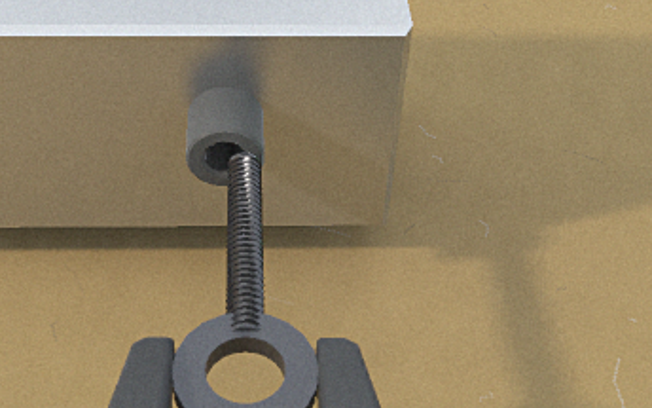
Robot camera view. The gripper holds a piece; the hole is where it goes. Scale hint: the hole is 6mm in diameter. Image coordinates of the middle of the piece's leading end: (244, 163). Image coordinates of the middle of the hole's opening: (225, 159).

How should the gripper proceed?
Shift the piece 2.8 mm to the left and 0.6 mm toward the viewer. Then slide it straight in.
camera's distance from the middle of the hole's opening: 15.9 cm
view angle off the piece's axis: 43°
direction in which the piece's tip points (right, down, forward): [-0.02, -0.64, 0.76]
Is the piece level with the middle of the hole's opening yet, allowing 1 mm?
yes
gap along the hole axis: 0.2 mm
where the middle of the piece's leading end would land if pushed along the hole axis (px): (244, 162)
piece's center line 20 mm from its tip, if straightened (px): (246, 266)
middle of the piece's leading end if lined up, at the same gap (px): (225, 160)
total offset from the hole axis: 2.9 mm
